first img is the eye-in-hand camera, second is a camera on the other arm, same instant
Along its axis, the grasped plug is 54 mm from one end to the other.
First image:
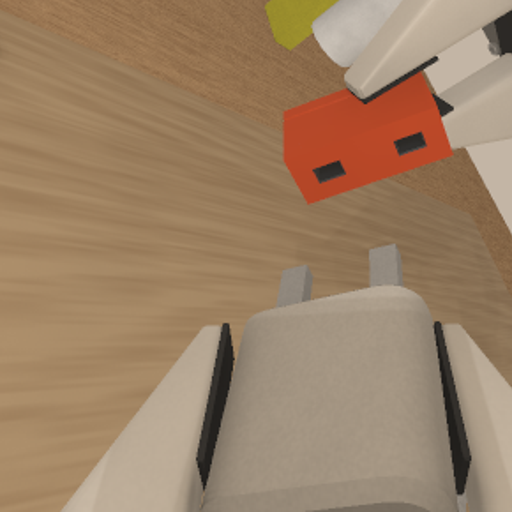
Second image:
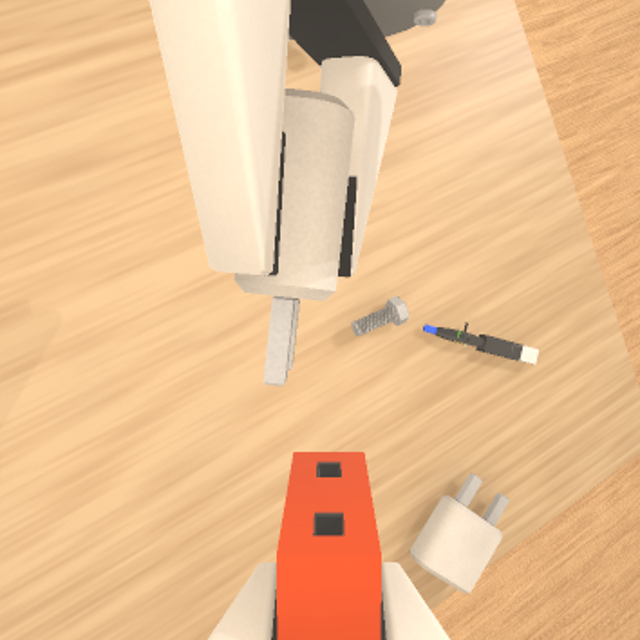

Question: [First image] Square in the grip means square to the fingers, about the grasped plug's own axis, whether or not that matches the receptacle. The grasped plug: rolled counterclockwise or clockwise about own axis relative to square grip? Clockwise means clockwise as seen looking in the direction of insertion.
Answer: counterclockwise
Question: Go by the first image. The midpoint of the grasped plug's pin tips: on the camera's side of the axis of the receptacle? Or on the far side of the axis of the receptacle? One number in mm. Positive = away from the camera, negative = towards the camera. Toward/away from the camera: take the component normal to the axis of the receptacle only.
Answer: 13.2
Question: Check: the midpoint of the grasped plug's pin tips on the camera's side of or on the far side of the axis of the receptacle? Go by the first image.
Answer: far side
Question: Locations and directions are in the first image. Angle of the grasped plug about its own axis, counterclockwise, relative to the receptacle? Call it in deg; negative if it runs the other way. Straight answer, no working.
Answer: 0
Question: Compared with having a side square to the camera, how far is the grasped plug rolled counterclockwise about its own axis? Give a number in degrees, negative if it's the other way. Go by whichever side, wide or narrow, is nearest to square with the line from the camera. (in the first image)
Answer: 23
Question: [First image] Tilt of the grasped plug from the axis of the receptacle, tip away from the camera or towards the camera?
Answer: away
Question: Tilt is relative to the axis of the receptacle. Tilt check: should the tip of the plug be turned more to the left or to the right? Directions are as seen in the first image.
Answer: left
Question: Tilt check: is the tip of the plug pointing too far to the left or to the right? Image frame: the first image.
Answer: right
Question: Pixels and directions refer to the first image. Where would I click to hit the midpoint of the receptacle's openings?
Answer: (369,158)
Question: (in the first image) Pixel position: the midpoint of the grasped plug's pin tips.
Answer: (340,261)
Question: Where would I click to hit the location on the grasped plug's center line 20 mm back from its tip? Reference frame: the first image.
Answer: (336,335)
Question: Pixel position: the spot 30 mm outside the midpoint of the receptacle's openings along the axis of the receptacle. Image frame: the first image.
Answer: (390,249)
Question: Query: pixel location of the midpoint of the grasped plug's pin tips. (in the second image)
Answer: (279,375)
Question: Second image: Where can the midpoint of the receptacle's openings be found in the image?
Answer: (328,493)
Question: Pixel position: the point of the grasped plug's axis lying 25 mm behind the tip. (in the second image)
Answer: (292,258)
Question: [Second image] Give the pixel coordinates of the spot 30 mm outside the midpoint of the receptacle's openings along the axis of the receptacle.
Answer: (328,340)
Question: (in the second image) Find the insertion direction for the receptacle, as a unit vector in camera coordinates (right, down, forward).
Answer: [0.00, 0.99, 0.14]
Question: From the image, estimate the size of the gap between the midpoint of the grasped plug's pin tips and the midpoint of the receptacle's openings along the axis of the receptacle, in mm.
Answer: 19.9
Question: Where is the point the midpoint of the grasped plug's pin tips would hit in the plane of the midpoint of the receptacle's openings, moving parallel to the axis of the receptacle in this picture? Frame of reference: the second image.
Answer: (280,463)
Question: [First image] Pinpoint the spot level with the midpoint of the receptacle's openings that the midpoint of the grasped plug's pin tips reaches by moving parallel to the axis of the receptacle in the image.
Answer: (333,202)
